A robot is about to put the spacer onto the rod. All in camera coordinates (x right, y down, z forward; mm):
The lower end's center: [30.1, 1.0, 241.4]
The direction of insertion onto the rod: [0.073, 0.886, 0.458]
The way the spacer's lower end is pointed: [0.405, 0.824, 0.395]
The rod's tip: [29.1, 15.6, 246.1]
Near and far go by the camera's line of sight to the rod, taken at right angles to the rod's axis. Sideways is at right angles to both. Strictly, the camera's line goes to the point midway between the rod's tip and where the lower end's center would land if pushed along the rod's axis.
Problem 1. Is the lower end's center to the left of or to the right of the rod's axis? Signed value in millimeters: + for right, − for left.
1.8
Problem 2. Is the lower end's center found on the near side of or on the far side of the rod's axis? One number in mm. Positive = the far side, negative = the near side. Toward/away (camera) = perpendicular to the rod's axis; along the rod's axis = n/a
2.7
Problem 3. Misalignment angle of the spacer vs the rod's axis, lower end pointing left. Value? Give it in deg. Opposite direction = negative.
-20
